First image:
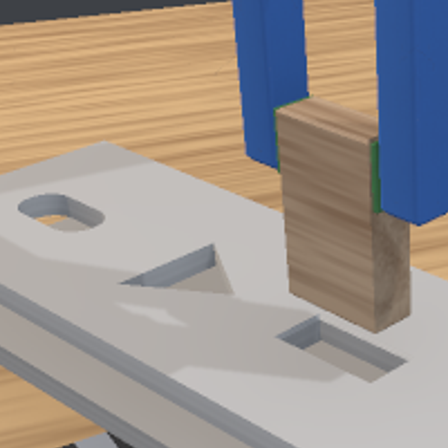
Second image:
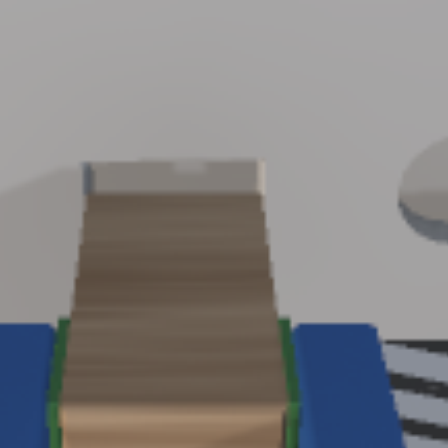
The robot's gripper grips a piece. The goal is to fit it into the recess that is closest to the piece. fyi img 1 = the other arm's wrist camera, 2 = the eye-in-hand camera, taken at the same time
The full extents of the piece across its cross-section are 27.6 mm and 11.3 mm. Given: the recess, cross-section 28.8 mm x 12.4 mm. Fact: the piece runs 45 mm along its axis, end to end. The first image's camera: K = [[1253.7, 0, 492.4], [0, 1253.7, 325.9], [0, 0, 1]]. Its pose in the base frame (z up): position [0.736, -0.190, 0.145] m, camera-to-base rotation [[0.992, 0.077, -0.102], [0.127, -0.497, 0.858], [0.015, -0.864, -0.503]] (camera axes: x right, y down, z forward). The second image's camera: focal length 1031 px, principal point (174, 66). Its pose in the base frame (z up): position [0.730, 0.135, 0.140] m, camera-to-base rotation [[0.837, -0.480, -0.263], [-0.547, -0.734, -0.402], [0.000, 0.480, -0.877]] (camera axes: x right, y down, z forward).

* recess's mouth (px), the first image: (343, 346)
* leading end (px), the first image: (349, 306)
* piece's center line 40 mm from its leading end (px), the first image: (341, 139)
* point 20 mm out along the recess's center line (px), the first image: (339, 268)
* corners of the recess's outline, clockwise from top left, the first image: (280, 336), (319, 316), (409, 357), (370, 380)
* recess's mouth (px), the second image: (174, 195)
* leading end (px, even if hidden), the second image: (174, 218)
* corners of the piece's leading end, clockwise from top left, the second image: (91, 193), (256, 193), (254, 242), (94, 242)
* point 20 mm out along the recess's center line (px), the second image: (174, 272)
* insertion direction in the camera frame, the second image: [0.00, -0.48, 0.88]
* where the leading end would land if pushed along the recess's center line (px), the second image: (174, 183)
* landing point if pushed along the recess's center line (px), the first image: (351, 342)

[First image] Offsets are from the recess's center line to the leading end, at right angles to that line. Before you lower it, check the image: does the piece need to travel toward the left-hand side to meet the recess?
Yes

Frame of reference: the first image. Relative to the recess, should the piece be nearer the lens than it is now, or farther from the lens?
Nearer

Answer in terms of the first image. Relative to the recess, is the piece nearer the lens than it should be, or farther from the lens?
Farther
